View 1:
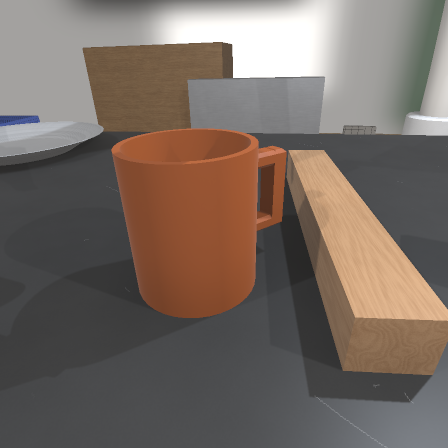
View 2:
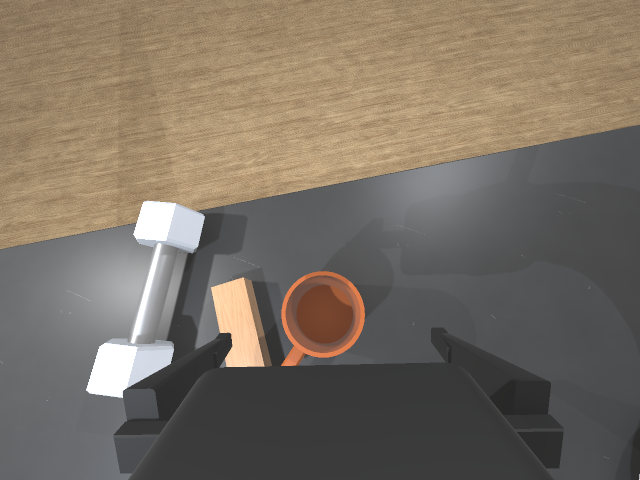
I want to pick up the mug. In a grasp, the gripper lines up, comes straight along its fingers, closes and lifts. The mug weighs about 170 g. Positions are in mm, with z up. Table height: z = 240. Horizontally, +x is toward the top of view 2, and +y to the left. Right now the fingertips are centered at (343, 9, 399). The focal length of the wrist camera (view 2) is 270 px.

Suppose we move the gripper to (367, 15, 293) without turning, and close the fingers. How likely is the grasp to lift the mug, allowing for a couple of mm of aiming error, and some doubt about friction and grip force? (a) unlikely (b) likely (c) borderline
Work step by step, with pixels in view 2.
Open fingertips: (266, 303) and (380, 300)
Their height above the table: 53 mm
Way in: clear.
The fingers overlap it by 31 mm from their tips.
Width at the pads: 68 mm
Once gripped, the pads press on it head-on.
Weight: about 170 g
Center of mass: (320, 318)
The pads can hold that.
Answer: b
